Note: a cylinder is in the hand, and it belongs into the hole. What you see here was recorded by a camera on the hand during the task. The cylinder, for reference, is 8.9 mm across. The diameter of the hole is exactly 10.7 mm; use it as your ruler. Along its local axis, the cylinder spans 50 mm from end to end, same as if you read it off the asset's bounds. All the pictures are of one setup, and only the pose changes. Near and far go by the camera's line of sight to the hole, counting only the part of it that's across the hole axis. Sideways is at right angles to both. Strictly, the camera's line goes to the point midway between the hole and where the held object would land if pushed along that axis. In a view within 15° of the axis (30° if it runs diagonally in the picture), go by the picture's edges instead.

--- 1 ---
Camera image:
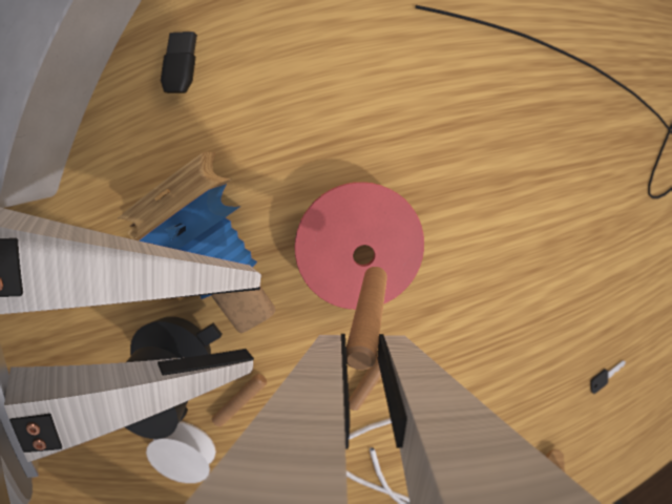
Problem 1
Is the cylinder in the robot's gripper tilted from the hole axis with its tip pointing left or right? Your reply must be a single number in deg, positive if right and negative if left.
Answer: 18
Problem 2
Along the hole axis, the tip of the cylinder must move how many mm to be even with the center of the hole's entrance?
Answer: 30.6 mm

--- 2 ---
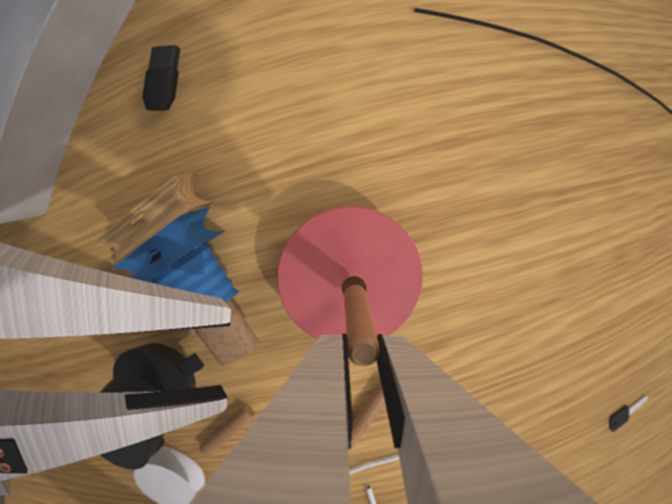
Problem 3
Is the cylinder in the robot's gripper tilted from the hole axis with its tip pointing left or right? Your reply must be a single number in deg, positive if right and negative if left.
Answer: 0
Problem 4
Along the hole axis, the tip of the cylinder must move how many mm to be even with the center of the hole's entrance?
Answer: 8.4 mm

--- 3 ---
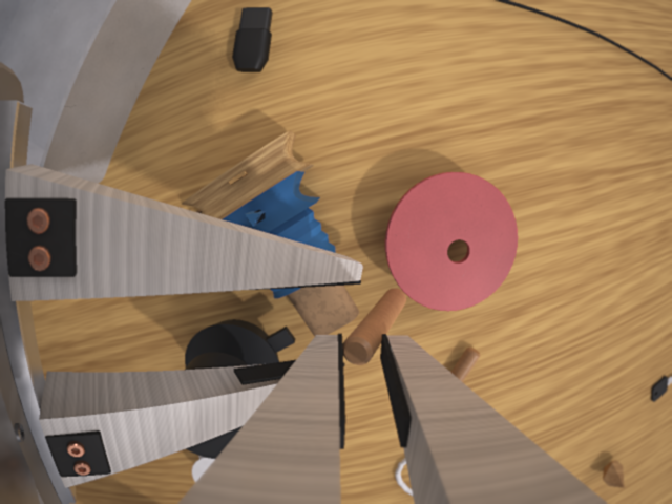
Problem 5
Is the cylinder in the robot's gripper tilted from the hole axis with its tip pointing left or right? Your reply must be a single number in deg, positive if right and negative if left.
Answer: 22
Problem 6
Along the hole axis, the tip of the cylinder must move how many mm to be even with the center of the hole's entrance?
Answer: 13.6 mm

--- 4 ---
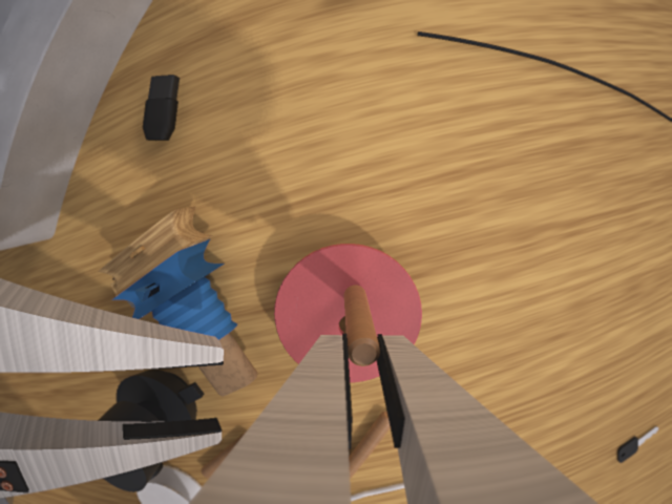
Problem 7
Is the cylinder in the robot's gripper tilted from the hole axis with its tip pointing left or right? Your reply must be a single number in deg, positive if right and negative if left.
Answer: -3
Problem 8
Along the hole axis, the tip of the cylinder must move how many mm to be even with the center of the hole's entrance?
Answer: 1.8 mm

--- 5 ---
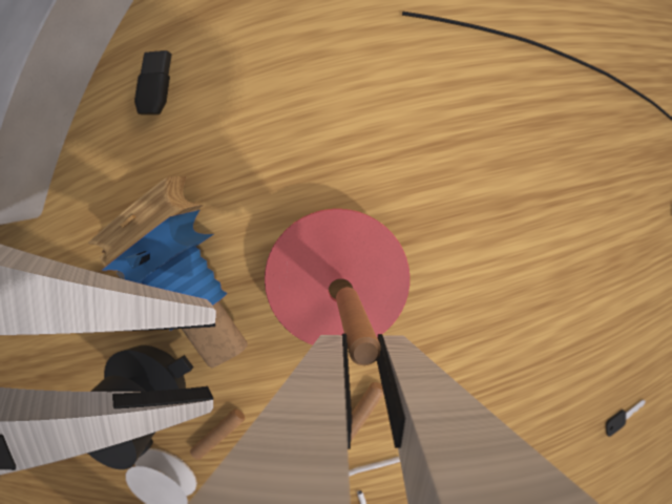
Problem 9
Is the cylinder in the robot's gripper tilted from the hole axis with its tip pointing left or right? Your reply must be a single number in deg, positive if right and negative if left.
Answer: -4
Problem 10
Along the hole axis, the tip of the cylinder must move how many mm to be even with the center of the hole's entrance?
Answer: 8.1 mm

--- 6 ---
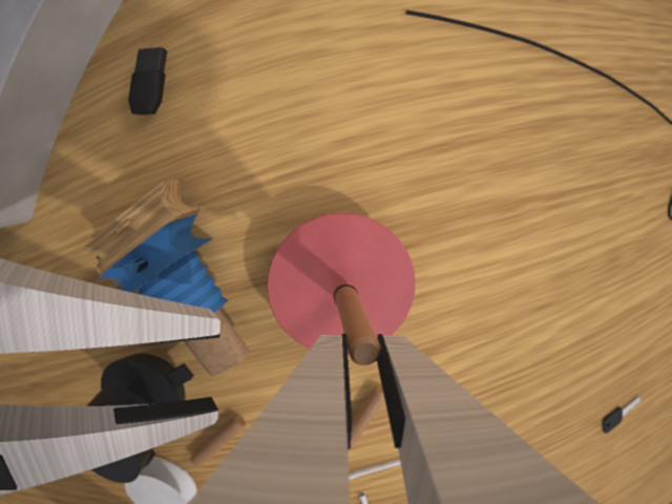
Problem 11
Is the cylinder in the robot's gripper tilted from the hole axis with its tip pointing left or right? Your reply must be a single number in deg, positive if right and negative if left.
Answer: -2
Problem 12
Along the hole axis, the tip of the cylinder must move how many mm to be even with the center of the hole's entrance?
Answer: 4.8 mm

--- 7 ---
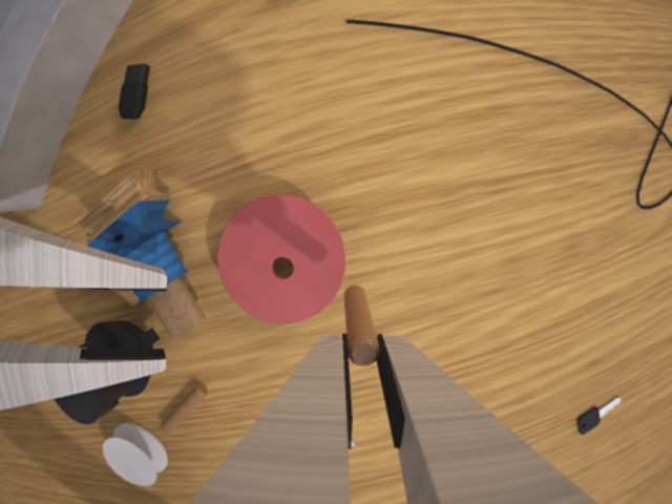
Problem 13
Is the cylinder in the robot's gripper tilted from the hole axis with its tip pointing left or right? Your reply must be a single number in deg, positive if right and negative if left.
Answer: -2
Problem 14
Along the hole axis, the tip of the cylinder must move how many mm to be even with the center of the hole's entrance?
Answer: 24.4 mm

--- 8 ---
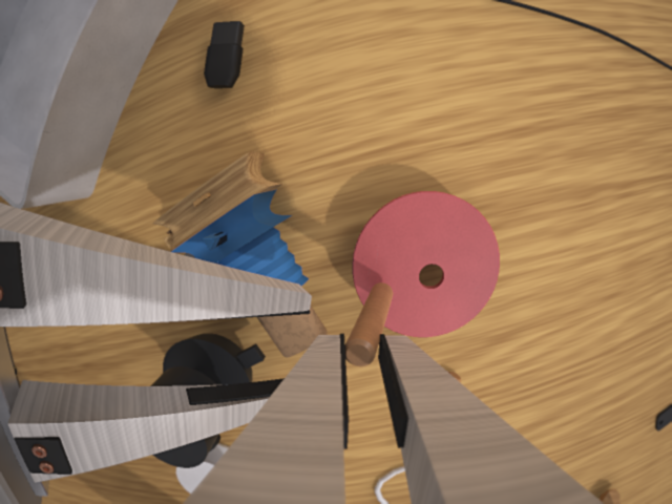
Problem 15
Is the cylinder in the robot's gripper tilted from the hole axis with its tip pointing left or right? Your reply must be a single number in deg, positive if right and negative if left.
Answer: 9
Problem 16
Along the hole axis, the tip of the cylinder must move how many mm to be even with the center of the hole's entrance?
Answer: 4.1 mm
